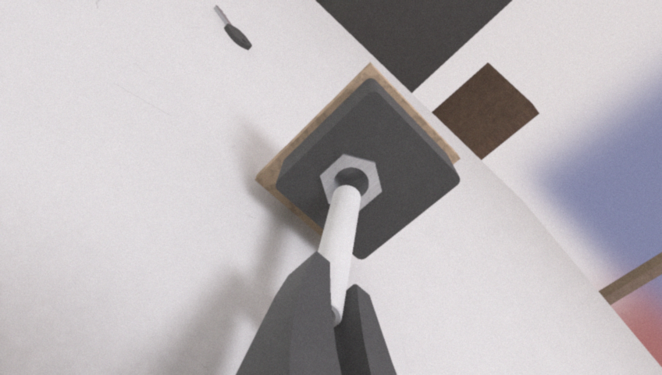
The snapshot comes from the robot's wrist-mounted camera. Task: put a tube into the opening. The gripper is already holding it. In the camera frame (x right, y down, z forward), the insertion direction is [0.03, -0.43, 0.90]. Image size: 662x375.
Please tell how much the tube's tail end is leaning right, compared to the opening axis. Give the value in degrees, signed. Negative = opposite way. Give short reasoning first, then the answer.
Tip at [346, 197]
30 mm back along its center line: [336, 246]
If it were straight, that would be at [346, 241]
The difference has a component of 10.3 px left
At about 3.19 px/mm, that's 10.3 / 3.19 = 3.2 mm
Its tail end leans asin(3.2 / 30) = 6° that way, so its tip points right
Answer: -6
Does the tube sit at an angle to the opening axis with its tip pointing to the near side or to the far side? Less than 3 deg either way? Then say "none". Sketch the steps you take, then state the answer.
Tip at [346, 197]
30 mm back along its center line: [336, 246]
If it were straight, that would be at [346, 241]
The difference has a component of 5.6 px to the far side
At about 2.7 px/mm, that's 5.6 / 2.7 = 2.1 mm
Its tail end leans asin(2.1 / 30) = 4° that way, so its tip points to the near side
Answer: Near side
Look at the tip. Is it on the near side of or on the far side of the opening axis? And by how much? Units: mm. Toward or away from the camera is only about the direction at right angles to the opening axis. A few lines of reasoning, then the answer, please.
Tip at [346, 197], opening at [351, 183]
Gap along the axis ≈ 2.9 mm
Pushed straight in, it lands at [346, 193]
Its miss has a component of 10.2 px to the far side
Scale that way ≈ 2.39 px/mm
Offset = 10.2 / 2.39 = 4.3 mm
Answer: Far side, 4.3 mm
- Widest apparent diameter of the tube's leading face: 28 px
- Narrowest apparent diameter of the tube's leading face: 24 px
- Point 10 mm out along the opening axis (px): [351, 195]
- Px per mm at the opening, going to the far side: 2.4
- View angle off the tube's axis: 32 deg
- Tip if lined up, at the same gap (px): [351, 187]
